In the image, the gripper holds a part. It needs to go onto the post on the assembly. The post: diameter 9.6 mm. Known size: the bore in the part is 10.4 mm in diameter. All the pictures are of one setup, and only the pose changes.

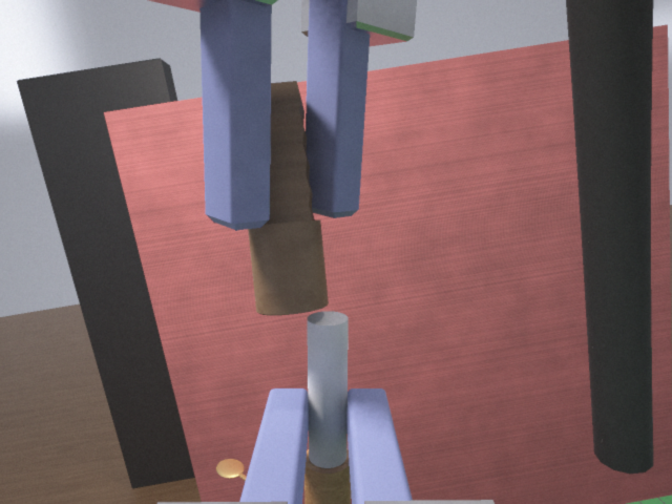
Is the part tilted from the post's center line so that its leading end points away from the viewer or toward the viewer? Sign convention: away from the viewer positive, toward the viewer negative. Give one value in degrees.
-10
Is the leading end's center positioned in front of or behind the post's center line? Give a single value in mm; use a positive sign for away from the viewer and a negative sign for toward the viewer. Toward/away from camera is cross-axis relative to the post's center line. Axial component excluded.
2.7
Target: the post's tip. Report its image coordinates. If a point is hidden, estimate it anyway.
(327, 318)
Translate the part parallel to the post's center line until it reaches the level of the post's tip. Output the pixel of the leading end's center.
(293, 314)
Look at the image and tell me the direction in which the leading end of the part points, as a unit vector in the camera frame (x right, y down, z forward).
[0.09, 0.99, 0.05]

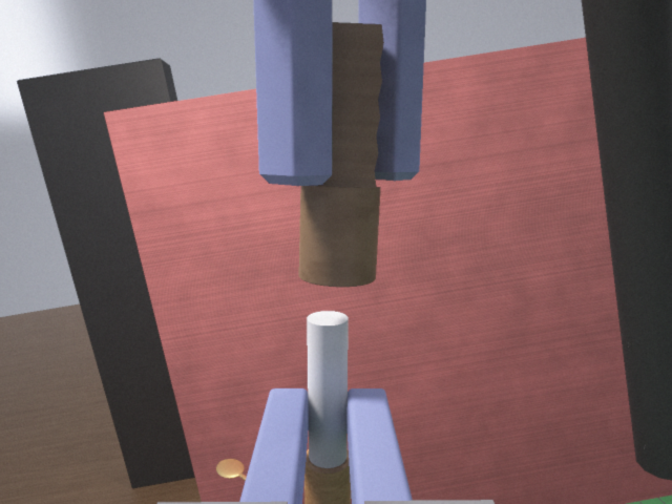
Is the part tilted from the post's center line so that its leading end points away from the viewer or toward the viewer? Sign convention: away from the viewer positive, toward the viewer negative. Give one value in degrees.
-2
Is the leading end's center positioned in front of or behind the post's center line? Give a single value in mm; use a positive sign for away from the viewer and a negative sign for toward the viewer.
-3.1
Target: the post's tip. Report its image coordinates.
(327, 318)
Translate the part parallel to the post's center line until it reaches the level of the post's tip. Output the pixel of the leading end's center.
(337, 323)
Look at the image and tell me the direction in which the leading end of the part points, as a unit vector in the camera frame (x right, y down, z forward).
[-0.04, 0.98, 0.18]
